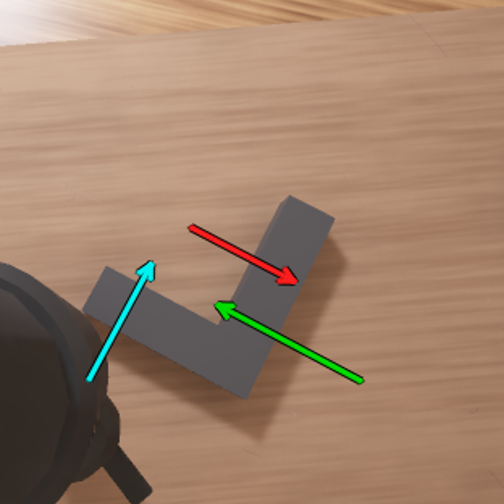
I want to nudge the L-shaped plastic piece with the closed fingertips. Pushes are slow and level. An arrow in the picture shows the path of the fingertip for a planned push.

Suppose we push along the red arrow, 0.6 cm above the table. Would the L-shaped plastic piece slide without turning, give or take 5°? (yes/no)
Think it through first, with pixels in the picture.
The push goes from (191, 227) to (293, 281).
In the picture, it goes mostly right.
The center of mass is at (220, 305).
The push's line passes above the center of mass.
Pushing right, above the center of mass, turns it clockwise.
Answer: no
